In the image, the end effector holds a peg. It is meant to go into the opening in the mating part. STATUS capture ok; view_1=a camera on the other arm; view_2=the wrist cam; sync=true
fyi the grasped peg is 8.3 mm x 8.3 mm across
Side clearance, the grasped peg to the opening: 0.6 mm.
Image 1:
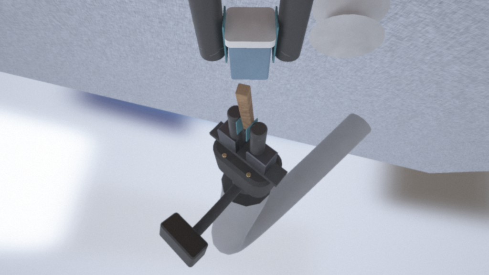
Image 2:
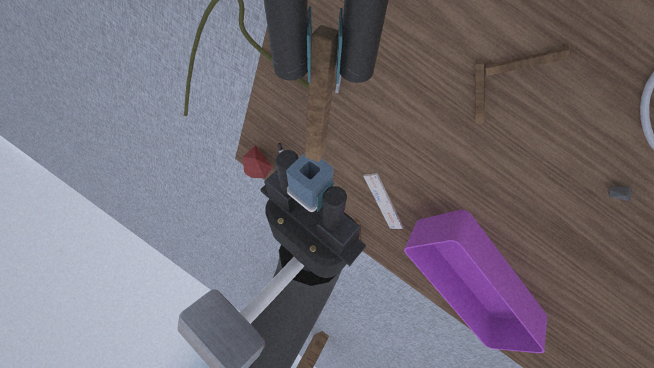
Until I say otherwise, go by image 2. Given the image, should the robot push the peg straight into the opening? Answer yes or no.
No. Swing the peg's rear end 4 degrees to the left and 10 degrees nearer to the camera, pivoting on its tip. Turn it 16 degrees clockwise, as seen from its rear end. Move the peg 3.0 mm to the left and 3.1 mm further from the camera. Then slide it straight in.

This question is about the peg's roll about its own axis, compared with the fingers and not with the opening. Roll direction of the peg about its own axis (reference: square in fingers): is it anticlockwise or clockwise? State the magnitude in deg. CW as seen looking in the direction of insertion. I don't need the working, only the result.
23 degrees clockwise

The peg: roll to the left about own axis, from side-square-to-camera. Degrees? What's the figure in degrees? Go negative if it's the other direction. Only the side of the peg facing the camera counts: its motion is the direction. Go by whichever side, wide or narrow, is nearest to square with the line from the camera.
+22
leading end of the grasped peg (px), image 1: [242, 89]
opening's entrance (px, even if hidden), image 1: [249, 65]
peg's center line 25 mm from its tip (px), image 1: [245, 105]
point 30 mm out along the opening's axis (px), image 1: [249, 96]
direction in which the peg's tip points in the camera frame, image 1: [-0.08, -0.30, -0.95]
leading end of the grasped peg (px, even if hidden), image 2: [314, 154]
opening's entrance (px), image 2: [309, 169]
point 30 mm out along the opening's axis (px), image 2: [308, 141]
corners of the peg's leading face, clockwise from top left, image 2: [311, 147], [324, 152], [318, 162], [305, 156]
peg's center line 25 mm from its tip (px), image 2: [318, 119]
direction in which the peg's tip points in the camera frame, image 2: [-0.09, 0.59, 0.80]
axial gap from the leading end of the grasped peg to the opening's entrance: 21.9 mm
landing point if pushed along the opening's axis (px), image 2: [315, 174]
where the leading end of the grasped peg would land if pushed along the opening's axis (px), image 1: [242, 65]
